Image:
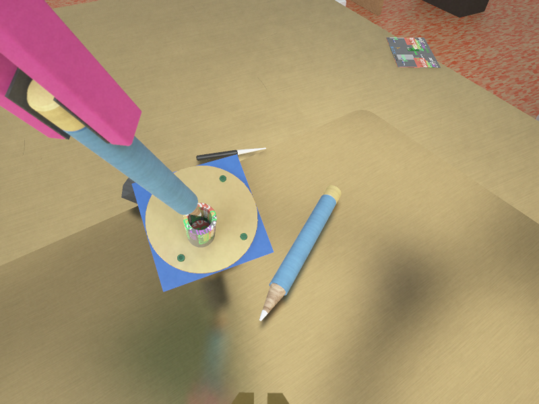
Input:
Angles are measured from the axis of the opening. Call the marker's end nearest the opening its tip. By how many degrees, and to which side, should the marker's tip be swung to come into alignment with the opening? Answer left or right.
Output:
18 degrees, left
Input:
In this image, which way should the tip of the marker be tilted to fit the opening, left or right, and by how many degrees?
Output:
Left, 18 degrees
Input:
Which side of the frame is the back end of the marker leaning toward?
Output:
Left
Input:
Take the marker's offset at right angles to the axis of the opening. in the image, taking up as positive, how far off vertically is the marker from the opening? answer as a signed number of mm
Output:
+1.4 mm
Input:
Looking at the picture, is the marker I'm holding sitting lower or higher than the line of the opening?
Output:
higher
